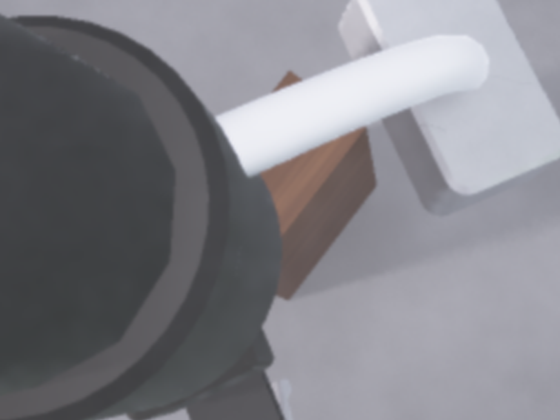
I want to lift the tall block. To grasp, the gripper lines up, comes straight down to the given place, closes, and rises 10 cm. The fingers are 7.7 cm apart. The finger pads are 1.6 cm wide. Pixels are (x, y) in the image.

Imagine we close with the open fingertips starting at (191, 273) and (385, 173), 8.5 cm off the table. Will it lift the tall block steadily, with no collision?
No.
